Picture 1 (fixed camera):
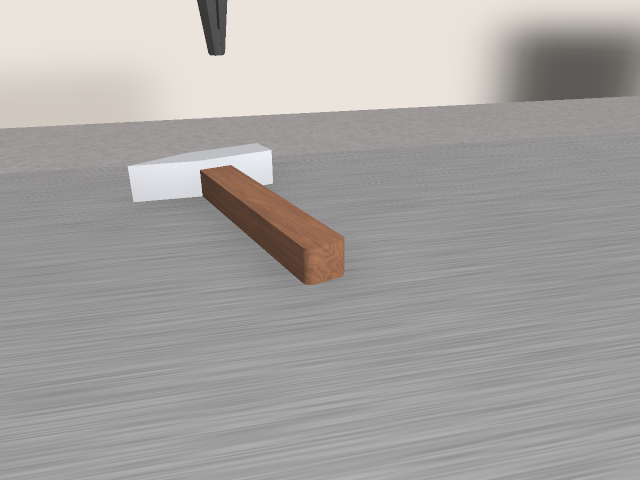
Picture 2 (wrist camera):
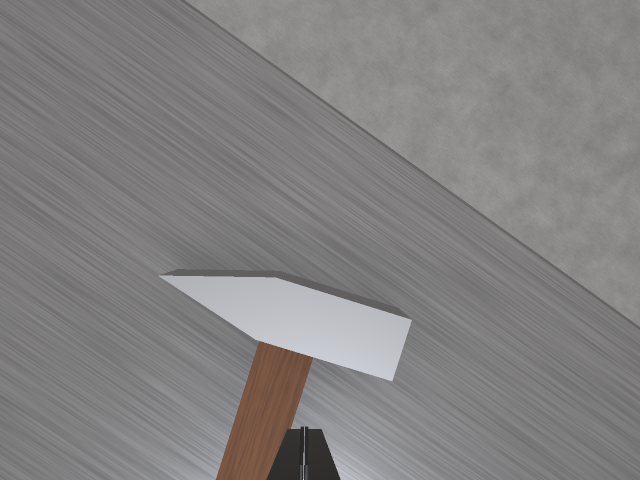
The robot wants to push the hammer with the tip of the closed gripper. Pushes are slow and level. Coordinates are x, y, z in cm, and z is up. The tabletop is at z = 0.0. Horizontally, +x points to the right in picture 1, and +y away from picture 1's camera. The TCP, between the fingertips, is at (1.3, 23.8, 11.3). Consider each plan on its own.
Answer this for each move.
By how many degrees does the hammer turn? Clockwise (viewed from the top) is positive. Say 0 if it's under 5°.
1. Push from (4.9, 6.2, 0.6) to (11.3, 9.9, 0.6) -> -15
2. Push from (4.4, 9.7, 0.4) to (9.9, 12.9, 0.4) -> -19
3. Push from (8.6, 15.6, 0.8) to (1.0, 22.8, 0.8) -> 26
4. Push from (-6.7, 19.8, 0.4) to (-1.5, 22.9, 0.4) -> 13
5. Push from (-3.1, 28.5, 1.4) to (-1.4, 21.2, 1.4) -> -39
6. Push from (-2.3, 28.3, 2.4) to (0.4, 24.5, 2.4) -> 0
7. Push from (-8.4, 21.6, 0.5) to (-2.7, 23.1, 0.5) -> -14
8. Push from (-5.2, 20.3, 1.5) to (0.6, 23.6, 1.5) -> 0
